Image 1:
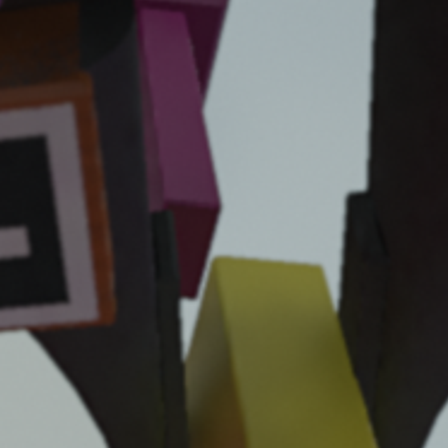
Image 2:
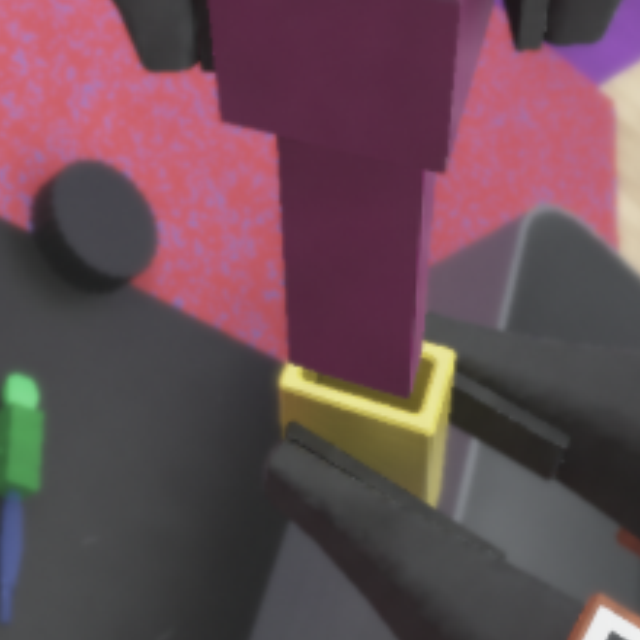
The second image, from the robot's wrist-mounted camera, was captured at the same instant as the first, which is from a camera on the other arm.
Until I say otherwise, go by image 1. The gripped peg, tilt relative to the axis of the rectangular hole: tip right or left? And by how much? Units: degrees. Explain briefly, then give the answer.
Tip at x=182, y=253
50 mm back along its center line: x=149, y=32
If it were straight, that would be at x=149, y=32
The difference has a component of 0.0 px left
At about 7.86 px/mm, that's 0.0 / 7.86 = 0.0 mm
Its tail end leans asin(0.0 / 50) = 0° that way
Answer: 0°
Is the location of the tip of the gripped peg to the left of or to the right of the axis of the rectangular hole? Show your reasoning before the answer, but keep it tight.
Tip at x=182, y=253, rectangular hole at x=247, y=328
Gap along the axis ≈ 11.1 mm
Pushed straight in, it lands at x=192, y=322
Its miss has a component of 53.4 px left
Scale that way ≈ 11.01 px/mm
Offset = 53.4 / 11.01 = 4.9 mm
Answer: Left
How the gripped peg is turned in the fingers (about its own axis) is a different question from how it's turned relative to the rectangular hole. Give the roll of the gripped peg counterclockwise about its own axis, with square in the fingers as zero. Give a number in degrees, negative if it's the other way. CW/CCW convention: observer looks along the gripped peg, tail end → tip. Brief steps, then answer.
Across its tip, its midline runs from x=153, y=250 to x=210, y=256
Square in the fingers, that would run from x=157, y=242 to x=206, y=264
So it's rolled about 21° clockwise
Answer: -21
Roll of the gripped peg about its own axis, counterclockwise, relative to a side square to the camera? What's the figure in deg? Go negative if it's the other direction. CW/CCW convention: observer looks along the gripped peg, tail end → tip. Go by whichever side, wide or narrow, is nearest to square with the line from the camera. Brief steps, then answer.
Across its tip, its midline runs from x=153, y=250 to x=210, y=256
Square to the camera, that would run from x=153, y=258 to x=211, y=248
So it's rolled about 19° counterclockwise
Answer: 19
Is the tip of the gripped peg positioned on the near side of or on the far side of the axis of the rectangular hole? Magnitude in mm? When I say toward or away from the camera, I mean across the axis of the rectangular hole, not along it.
Near side, 1.9 mm
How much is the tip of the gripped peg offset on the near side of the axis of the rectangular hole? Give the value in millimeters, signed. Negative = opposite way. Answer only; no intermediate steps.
1.9
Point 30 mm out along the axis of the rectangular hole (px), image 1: x=213, y=161
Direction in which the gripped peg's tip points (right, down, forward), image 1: [-0.03, 0.68, -0.74]
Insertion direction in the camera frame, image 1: [-0.03, 0.68, -0.74]
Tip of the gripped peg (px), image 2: x=355, y=357
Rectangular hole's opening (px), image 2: x=366, y=367
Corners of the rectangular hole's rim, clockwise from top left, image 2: x=316, y=324, x=434, y=358, x=419, y=413, x=299, y=376
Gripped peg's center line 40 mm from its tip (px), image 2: x=358, y=99
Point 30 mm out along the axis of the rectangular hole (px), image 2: x=370, y=202
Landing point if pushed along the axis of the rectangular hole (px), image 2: x=354, y=411
